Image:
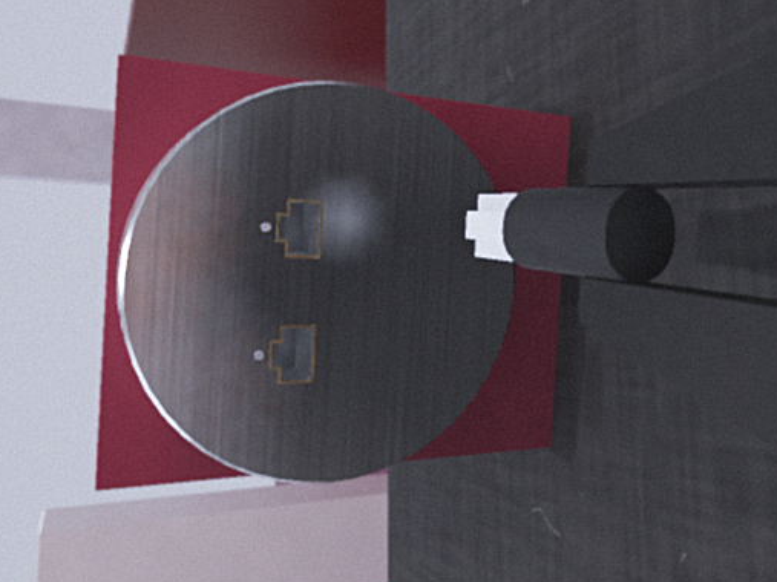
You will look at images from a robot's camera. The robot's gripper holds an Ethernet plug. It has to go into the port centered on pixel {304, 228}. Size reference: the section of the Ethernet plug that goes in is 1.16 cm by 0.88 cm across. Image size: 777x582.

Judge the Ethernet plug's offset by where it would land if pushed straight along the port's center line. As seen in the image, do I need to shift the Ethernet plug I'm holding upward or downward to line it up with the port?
downward

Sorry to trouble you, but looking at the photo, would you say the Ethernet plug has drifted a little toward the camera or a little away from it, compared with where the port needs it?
away

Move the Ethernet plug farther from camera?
No

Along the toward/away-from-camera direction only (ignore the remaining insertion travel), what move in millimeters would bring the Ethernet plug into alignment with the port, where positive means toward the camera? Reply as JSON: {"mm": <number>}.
{"mm": 25.4}
